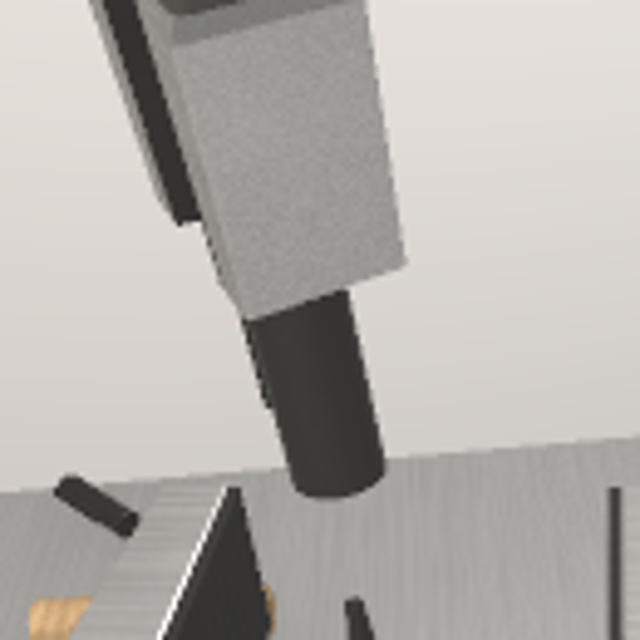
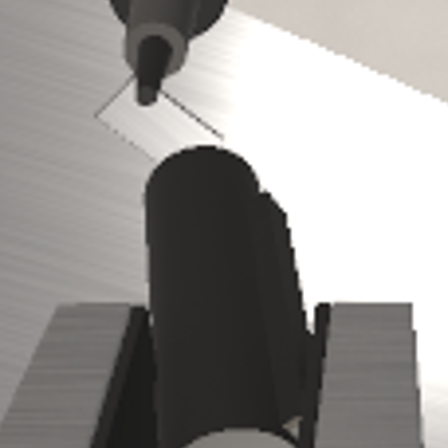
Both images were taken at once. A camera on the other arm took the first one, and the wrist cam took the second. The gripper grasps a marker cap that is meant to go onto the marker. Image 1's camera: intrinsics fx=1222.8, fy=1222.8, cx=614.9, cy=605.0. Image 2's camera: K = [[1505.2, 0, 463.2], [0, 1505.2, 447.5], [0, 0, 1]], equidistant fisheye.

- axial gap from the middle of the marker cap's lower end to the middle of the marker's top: 1.56 cm
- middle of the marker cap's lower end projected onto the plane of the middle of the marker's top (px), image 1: [358, 564]
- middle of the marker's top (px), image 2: [145, 96]
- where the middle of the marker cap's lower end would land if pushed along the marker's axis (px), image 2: [211, 120]
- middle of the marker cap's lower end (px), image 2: [202, 194]

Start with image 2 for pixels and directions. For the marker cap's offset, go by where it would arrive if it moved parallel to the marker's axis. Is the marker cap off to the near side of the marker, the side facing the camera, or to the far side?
far

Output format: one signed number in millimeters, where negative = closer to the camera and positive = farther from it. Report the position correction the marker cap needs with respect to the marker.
-1.9

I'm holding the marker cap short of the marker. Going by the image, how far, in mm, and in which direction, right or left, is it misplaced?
7.9 mm, right

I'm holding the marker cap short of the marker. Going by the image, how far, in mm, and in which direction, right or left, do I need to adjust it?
7.9 mm, left
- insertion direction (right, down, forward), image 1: [0.01, 0.74, 0.67]

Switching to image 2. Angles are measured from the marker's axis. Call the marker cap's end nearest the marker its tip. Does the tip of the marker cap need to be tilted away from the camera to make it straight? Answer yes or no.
no

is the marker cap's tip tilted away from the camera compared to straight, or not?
yes
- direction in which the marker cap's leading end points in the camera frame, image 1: [0.08, 0.80, 0.59]
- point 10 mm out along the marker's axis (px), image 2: [137, 142]
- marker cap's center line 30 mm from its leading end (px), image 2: [222, 370]
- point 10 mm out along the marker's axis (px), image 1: [342, 547]
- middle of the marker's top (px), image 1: [354, 603]
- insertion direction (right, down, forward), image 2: [-0.07, -0.68, 0.73]
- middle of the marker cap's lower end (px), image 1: [340, 476]

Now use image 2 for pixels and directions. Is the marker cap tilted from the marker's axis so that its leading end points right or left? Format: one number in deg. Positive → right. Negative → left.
-6.7

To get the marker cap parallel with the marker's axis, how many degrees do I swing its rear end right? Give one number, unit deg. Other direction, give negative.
-6.7
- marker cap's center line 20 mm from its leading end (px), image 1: [305, 336]

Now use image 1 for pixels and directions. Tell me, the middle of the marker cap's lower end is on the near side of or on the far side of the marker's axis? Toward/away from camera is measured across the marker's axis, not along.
far side

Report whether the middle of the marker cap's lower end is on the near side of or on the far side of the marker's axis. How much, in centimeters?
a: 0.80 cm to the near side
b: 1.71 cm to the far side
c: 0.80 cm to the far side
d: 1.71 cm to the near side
c
